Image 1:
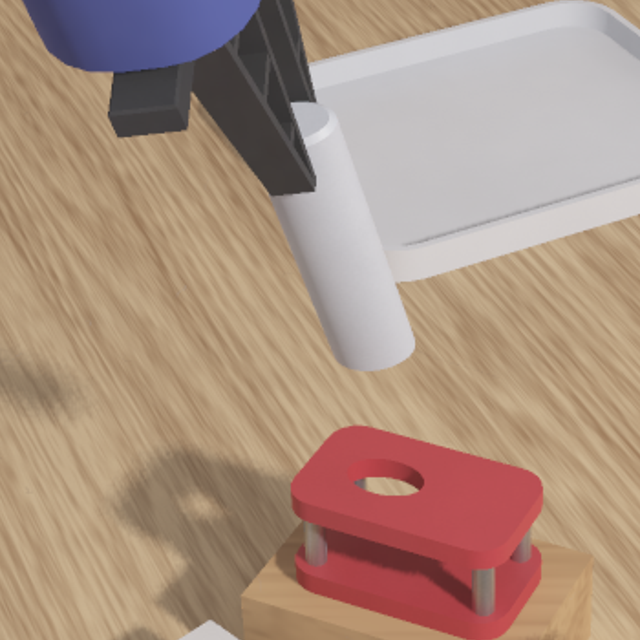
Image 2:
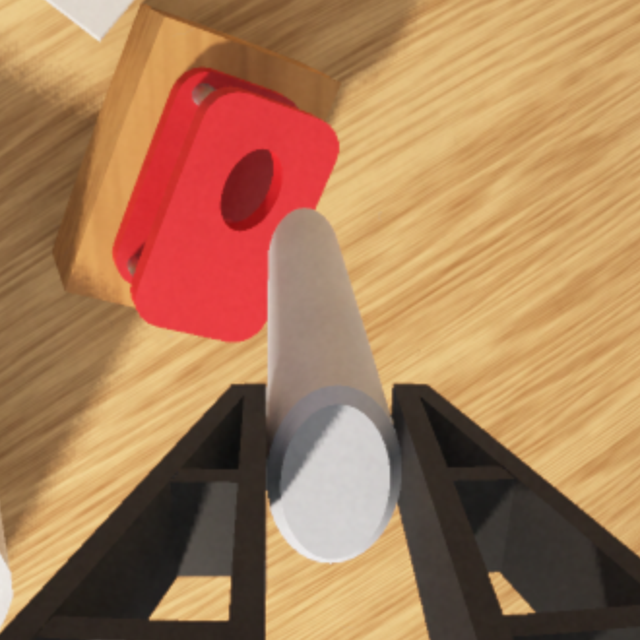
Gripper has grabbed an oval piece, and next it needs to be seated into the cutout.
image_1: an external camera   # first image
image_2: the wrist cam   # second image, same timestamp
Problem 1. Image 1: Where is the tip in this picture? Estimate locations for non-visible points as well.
(375, 351)

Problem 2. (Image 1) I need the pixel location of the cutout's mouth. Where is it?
(385, 477)

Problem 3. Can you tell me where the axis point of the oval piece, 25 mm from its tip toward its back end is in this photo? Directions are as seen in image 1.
(349, 281)

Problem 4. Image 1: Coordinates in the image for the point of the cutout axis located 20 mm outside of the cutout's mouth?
(382, 405)

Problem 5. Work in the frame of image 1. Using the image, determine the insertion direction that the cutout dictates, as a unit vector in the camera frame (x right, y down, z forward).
[0.00, 0.81, 0.59]

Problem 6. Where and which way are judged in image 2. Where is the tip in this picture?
(303, 259)

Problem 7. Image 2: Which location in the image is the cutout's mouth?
(251, 190)

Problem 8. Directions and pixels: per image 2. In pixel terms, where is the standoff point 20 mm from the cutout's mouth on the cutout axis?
(286, 225)

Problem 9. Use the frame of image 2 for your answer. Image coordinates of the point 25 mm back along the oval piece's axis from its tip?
(310, 305)

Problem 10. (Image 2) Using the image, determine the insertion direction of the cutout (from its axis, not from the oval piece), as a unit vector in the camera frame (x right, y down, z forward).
[-0.34, -0.48, 0.81]

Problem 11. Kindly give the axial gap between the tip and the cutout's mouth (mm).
37

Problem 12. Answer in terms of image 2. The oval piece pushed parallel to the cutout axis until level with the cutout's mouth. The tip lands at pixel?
(236, 188)

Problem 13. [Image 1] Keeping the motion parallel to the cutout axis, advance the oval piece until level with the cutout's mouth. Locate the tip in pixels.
(380, 486)

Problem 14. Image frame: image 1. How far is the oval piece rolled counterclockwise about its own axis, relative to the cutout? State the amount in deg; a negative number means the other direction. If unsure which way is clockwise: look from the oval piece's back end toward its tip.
22

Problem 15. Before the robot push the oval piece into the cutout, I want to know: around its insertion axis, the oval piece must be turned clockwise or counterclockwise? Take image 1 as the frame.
Clockwise

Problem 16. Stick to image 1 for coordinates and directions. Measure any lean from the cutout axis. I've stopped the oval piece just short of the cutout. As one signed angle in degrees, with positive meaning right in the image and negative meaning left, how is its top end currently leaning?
-11°

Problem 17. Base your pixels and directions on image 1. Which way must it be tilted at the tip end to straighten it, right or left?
left

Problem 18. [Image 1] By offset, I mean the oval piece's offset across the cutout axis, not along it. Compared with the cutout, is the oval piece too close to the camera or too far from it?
Too close

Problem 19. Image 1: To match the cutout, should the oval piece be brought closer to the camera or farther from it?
Farther

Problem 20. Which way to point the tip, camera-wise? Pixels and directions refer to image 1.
Toward the camera.

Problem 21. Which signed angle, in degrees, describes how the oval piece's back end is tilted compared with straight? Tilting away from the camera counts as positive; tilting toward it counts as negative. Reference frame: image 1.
-19°

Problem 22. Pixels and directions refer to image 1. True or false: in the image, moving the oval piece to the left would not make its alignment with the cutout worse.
False

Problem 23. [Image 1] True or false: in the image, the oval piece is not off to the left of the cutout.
False
